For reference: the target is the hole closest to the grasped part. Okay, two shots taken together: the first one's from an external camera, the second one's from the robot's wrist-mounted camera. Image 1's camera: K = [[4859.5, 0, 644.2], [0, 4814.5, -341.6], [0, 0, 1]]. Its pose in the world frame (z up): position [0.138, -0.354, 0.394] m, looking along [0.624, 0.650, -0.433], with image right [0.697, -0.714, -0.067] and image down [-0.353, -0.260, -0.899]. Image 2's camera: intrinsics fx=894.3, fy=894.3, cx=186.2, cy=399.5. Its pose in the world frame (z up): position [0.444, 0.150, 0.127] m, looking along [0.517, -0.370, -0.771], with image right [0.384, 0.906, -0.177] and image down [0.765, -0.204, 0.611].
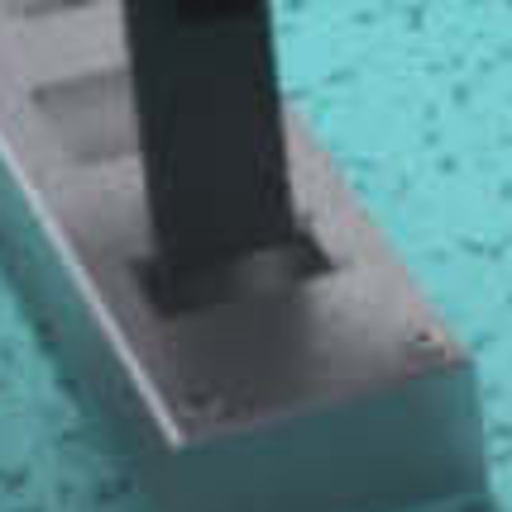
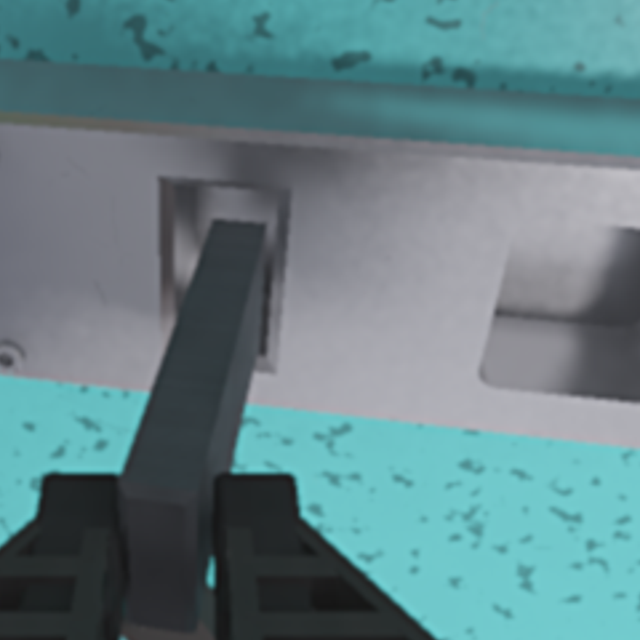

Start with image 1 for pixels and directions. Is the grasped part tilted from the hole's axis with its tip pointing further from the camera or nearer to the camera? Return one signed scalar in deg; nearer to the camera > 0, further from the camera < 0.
-0.6

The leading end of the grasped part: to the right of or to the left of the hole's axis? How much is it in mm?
1.5 mm left

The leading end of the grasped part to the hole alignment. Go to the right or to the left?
right

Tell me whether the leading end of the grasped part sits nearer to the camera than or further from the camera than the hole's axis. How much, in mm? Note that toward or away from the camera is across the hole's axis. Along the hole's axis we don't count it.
2.1 mm further

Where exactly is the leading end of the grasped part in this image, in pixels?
x=225, y=251

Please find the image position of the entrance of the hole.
x=237, y=264

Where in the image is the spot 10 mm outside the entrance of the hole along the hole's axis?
x=230, y=205

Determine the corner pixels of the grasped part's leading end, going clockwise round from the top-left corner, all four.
x=161, y=258, x=278, y=226, x=289, y=244, x=172, y=276

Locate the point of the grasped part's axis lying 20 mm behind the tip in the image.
x=211, y=132

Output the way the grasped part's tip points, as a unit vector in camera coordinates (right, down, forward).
[0.06, 0.89, 0.44]

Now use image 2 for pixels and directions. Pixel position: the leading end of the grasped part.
x=238, y=282

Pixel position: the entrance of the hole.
x=221, y=281

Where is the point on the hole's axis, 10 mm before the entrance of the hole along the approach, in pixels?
x=209, y=321

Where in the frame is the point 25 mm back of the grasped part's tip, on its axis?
x=206, y=394

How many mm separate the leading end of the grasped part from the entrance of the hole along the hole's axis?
1.2 mm

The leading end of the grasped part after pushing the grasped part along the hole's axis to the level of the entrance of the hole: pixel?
x=239, y=277

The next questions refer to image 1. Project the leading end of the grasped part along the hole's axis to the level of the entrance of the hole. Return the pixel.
x=226, y=258

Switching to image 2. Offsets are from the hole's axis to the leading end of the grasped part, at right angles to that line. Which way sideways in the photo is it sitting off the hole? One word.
right
